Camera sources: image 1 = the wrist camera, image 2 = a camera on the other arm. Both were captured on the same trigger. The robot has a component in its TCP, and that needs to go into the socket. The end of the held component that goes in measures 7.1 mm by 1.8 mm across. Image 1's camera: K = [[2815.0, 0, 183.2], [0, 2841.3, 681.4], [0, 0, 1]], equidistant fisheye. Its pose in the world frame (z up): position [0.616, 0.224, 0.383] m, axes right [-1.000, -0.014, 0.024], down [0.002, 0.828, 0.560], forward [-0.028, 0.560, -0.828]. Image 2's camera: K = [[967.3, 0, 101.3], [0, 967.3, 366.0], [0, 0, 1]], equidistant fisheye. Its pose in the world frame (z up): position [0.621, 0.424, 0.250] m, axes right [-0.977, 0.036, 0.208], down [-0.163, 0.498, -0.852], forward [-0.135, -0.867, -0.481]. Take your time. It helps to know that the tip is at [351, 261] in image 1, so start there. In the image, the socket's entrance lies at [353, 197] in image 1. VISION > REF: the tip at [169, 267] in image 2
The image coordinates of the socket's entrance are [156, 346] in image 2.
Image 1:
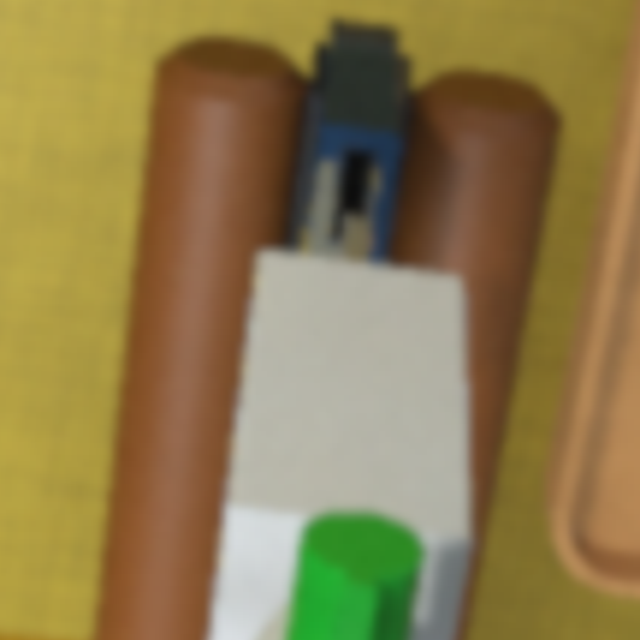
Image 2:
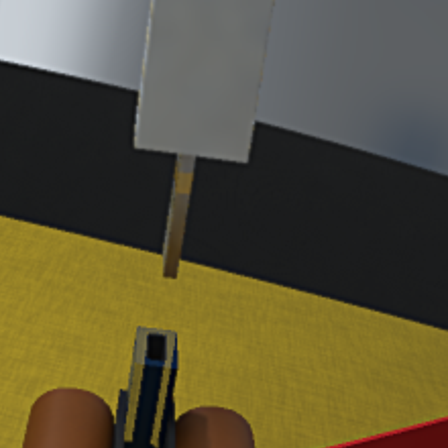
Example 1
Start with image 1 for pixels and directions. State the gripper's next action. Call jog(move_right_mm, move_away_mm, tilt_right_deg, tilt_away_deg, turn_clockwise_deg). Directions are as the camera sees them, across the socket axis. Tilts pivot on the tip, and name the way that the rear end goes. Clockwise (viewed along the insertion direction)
jog(0.0, 0.1, 0, 0, 0)
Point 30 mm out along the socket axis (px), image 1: [347, 380]
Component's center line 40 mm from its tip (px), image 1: [336, 547]
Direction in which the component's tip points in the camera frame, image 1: [0.07, -0.55, 0.84]
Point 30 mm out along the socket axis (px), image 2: [191, 131]
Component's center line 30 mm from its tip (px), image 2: [203, 39]
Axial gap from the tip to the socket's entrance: 11.5 mm
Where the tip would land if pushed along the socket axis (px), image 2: [156, 346]
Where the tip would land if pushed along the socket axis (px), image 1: [352, 196]
